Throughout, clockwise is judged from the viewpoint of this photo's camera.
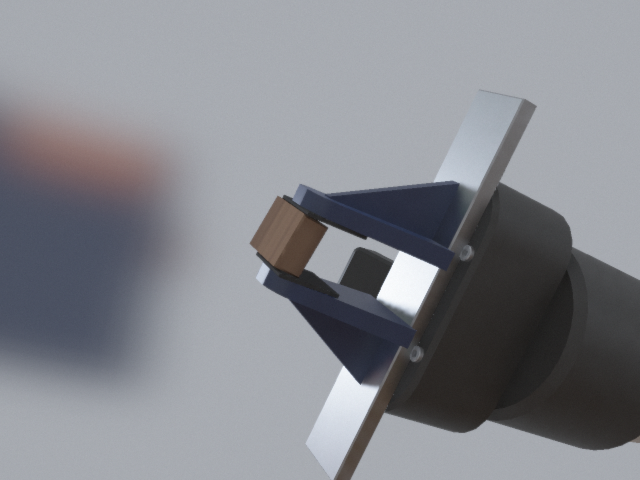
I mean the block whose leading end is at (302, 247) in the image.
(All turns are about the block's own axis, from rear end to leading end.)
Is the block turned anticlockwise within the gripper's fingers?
no
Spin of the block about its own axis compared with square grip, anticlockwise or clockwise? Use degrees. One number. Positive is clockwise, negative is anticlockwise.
6.1
